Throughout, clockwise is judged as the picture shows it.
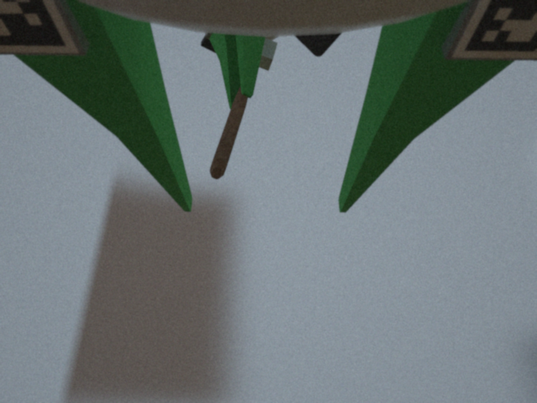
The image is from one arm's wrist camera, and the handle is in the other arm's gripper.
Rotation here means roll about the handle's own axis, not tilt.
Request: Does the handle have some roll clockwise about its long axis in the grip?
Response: no
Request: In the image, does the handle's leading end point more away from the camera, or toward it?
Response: toward
